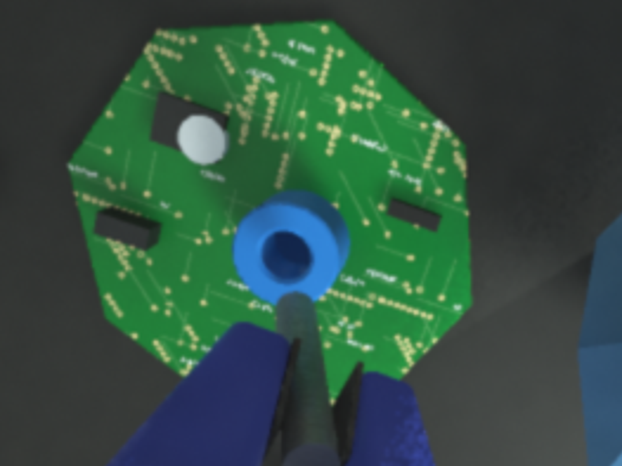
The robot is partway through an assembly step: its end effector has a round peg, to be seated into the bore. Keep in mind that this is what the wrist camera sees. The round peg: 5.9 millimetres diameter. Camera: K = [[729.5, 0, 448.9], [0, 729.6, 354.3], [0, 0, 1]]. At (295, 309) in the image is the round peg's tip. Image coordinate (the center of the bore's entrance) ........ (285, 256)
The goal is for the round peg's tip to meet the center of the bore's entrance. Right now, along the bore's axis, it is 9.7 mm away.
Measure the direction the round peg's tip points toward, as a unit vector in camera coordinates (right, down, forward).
[-0.22, -0.49, 0.84]
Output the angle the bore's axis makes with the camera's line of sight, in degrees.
21°
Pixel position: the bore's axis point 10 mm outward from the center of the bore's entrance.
(268, 274)
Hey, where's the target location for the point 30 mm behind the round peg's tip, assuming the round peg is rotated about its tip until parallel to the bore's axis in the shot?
(232, 401)
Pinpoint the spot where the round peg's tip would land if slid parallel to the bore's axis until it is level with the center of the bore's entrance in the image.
(309, 289)
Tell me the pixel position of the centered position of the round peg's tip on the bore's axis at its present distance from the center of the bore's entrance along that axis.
(268, 274)
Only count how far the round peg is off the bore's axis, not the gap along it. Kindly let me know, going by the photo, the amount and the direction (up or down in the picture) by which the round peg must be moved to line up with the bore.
Up, 5.4 mm
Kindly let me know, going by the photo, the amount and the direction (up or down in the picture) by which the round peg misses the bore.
Down, 5.4 mm
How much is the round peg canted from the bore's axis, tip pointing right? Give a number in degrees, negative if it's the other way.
-15
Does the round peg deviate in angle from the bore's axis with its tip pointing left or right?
Left
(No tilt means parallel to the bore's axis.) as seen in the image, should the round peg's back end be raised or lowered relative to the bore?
it should be raised.
